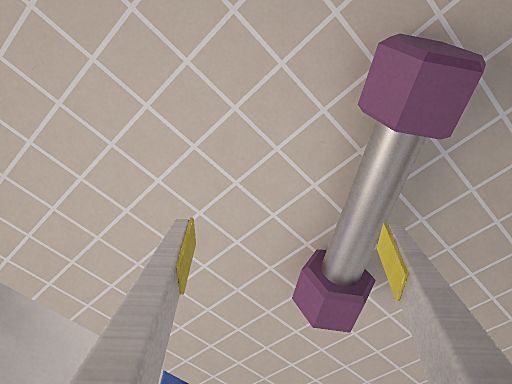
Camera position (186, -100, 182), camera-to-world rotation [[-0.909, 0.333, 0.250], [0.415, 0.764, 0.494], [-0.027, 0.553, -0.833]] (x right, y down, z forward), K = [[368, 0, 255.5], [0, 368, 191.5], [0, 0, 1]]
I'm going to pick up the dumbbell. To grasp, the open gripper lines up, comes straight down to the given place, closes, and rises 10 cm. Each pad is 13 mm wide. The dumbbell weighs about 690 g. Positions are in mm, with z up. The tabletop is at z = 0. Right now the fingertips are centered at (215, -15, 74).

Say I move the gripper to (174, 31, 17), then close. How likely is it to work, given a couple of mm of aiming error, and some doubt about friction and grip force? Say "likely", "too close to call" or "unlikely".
likely

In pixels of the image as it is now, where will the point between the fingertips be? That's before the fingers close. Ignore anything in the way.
(384, 201)

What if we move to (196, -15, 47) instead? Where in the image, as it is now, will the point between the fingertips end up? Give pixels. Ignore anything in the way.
(326, 178)

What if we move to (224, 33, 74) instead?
(309, 314)

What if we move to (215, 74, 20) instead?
(336, 278)

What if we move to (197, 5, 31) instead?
(332, 194)

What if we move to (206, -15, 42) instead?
(303, 179)

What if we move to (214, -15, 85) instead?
(292, 252)

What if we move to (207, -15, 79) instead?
(307, 235)

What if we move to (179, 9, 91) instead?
(410, 280)
